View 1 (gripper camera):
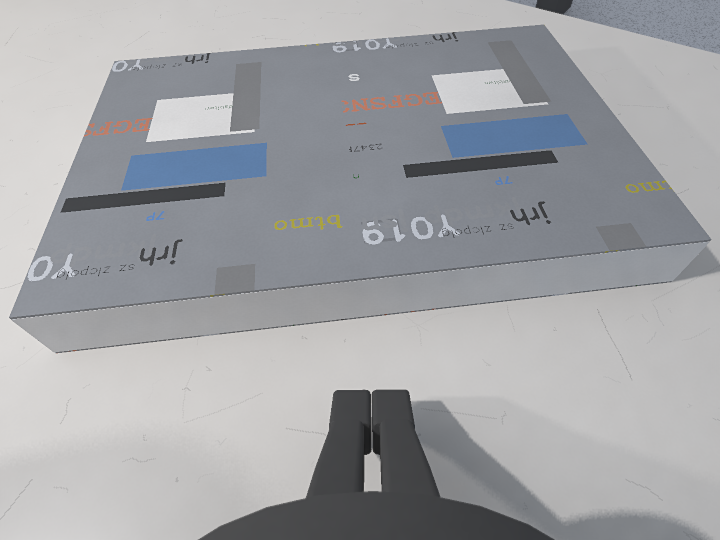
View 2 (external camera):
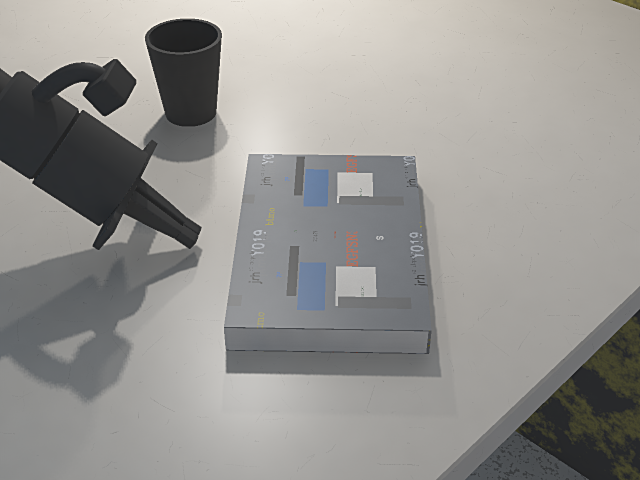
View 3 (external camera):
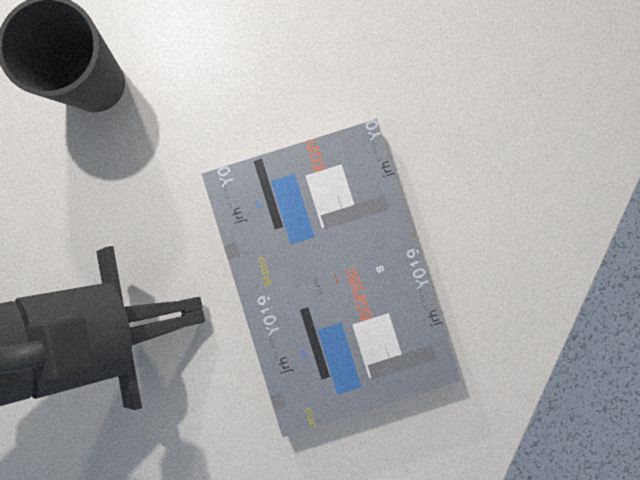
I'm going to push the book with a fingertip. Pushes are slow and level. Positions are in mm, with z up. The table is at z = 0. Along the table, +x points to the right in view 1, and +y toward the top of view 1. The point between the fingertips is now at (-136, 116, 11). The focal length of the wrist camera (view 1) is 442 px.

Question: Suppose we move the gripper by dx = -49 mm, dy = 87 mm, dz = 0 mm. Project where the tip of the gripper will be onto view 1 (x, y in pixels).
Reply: (243, 187)

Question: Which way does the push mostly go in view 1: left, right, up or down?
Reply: up

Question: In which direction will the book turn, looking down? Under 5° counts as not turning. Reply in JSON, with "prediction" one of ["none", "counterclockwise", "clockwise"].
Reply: {"prediction": "clockwise"}
